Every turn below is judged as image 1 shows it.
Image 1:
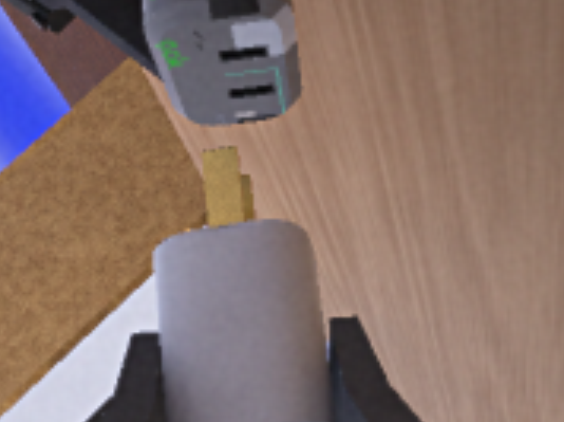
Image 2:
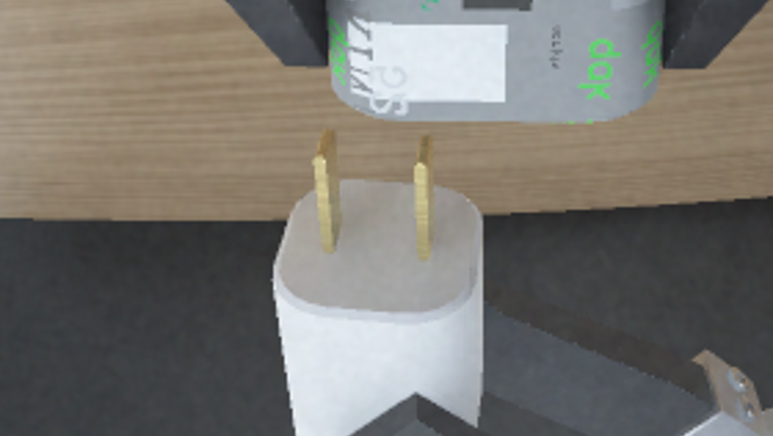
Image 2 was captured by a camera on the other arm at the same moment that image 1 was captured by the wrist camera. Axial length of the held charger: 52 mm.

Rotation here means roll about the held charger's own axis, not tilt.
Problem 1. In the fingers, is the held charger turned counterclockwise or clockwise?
Counterclockwise
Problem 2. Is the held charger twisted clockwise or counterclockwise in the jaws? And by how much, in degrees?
10 degrees counterclockwise
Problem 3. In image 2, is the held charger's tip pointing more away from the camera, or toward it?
Toward
